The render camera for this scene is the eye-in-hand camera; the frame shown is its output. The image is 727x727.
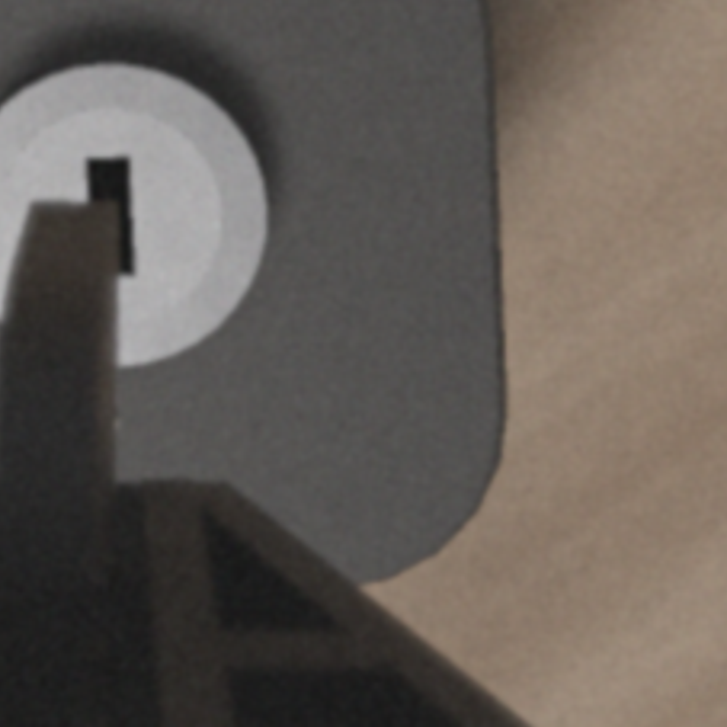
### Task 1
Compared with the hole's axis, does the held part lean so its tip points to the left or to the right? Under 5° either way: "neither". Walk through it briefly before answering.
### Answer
Tip at (99, 346)
30 mm back along its center line: (69, 556)
If it were straight, that would be at (99, 684)
The difference has a component of 28.7 px to the left
At about 28.31 px/mm, that's 28.7 / 28.31 = 1.0 mm
Its rear end leans asin(1.0 / 30) = 2° that way, so its tip points to the right
Final answer: neither
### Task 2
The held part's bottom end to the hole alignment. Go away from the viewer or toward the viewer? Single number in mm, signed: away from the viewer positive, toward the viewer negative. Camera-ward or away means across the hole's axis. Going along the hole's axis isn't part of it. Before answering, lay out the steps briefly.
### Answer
Tip at (99, 346), hole at (110, 216)
Gap along the axis ≈ 24.7 mm
Pushed straight in, it lands at (98, 167)
Its miss has a component of 49.7 px toward the viewer
Scale that way ≈ 17.6 px/mm
Offset = 49.7 / 17.6 = 2.8 mm
Final answer: 2.8
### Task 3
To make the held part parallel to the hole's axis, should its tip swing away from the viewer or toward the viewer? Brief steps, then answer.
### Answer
If it were straight, the held part would be seen about 22° from end-on
It's seen about 14° from end-on
Its rear end leans 22 - 14 = 8° toward the viewer, so its tip points away from the viewer
Final answer: toward
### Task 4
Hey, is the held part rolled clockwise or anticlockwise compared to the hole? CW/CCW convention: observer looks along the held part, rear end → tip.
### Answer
clockwise
